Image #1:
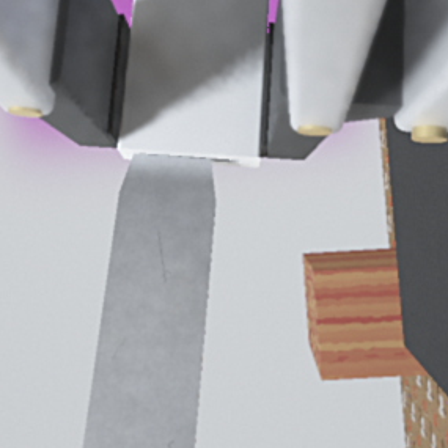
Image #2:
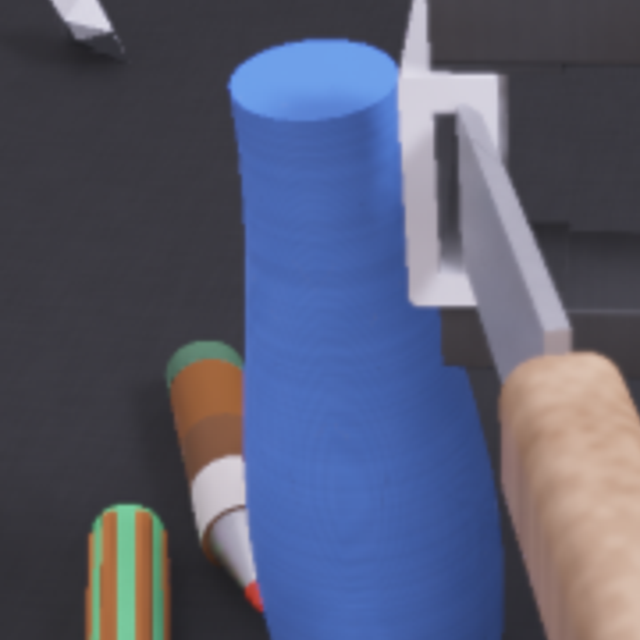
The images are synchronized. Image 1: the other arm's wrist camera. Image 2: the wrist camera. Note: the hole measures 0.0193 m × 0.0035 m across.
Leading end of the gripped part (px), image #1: (172,157)
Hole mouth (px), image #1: (190,158)
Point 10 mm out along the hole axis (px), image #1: (185,210)
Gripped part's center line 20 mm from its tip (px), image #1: (160,262)
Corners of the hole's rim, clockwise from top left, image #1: (138,153), (240,159), (240,163), (141,156)
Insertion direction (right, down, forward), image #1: [0.07, -0.96, 0.28]
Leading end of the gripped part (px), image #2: (463,169)
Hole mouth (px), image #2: (451,196)
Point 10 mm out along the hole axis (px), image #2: (447,233)
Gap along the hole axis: 0.3 mm
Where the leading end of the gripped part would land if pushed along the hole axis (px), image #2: (464,168)
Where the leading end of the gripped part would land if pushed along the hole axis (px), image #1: (172,155)

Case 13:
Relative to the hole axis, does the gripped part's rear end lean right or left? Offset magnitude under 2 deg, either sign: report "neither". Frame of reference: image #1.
neither

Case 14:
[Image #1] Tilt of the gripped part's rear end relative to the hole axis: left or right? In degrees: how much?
1.4 deg left

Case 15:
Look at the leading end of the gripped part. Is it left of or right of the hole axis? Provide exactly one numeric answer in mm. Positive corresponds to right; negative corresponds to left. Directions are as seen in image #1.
-3.4

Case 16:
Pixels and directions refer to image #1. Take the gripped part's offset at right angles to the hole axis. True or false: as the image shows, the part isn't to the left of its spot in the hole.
False

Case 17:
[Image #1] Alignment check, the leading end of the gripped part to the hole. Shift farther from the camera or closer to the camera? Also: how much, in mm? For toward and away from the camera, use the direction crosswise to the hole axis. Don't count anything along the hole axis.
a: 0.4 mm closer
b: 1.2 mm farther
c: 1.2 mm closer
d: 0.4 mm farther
b

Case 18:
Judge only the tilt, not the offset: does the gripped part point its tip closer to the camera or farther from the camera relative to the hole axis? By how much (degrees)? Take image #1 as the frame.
10.1 deg farther

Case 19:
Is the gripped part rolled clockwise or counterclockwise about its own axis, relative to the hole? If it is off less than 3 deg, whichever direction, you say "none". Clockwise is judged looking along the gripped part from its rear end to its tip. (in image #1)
none

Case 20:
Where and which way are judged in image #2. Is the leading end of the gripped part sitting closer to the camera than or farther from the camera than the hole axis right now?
Closer

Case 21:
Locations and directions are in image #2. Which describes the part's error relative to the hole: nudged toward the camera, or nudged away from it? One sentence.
It's nudged toward the camera.
